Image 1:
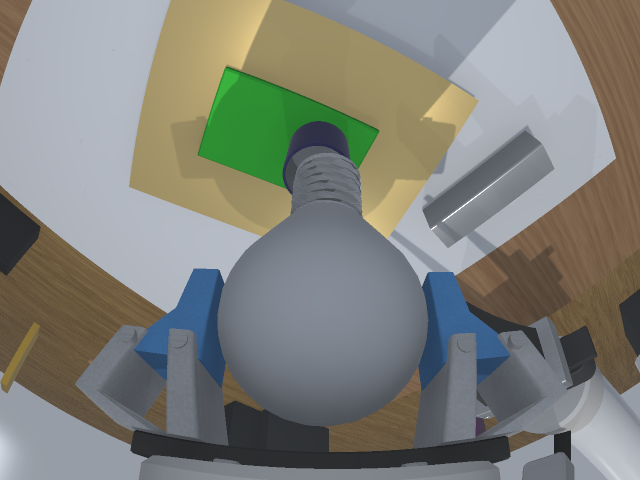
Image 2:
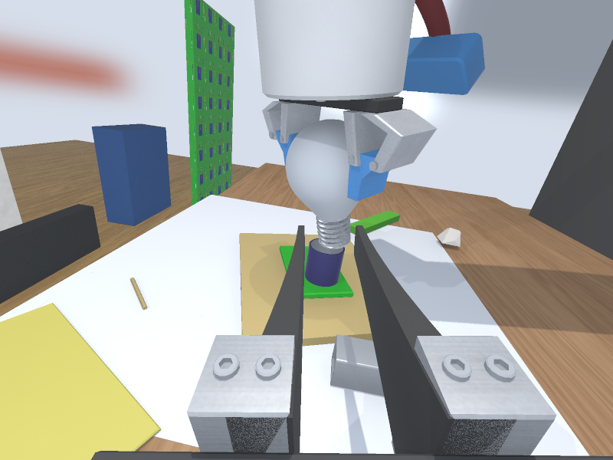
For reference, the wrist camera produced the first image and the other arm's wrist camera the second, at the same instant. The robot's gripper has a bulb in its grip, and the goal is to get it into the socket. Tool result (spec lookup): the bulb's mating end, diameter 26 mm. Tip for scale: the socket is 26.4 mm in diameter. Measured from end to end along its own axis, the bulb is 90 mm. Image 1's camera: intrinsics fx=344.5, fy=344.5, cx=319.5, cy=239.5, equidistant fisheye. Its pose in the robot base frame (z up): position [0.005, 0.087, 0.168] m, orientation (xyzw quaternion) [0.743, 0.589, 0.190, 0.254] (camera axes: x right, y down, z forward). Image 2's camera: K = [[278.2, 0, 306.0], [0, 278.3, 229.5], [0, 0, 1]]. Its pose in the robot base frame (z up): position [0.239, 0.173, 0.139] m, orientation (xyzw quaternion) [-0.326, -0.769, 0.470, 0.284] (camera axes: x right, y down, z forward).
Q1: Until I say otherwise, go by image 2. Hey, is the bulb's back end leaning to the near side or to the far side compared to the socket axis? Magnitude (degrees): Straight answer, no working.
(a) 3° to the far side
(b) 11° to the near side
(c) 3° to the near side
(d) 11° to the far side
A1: b

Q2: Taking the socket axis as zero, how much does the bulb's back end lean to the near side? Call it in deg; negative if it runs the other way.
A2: +11

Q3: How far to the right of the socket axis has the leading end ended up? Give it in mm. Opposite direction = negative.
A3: +5.0

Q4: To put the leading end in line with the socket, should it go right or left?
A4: Left

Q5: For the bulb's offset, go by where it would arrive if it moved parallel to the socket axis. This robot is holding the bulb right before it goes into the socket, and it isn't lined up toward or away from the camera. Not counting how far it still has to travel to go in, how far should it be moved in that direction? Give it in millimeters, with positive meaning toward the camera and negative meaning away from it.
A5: -0.7 mm
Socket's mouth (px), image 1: (317, 175)
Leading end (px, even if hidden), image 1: (327, 176)
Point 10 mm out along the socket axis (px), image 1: (316, 187)
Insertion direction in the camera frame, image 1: [0.02, -0.60, 0.80]
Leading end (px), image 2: (334, 240)
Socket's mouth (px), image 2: (327, 246)
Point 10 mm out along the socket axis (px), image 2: (329, 234)
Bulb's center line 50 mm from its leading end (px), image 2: (330, 180)
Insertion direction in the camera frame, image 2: [-0.13, 0.91, 0.40]
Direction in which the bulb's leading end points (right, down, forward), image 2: [0.11, 0.84, 0.53]
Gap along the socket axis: 6.6 mm
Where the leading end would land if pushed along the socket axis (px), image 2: (333, 247)
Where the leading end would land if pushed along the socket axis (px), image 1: (327, 169)

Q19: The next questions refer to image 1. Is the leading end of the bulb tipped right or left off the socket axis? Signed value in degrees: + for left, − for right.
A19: -1
